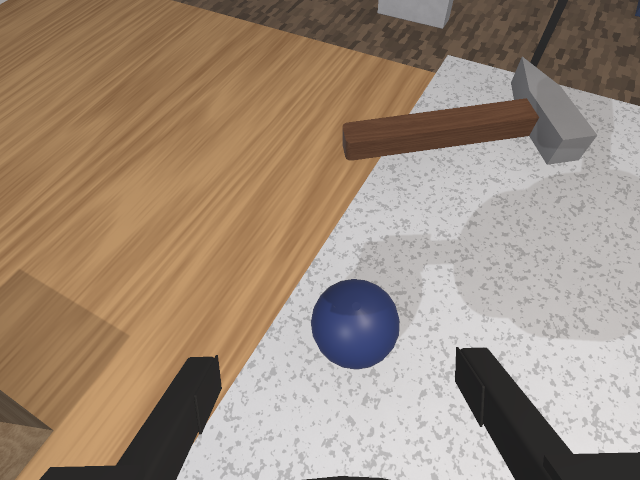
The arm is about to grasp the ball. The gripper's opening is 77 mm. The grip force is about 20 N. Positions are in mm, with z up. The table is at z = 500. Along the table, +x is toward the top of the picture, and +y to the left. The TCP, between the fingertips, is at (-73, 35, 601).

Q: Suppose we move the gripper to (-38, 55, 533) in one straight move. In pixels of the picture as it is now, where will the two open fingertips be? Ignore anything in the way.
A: (227, 334) and (372, 329)

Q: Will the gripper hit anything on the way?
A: Yes.

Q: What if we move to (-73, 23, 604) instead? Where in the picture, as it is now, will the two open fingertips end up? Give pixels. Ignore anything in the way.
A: (254, 369) and (496, 361)

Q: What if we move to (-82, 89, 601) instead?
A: (51, 401) and (288, 394)
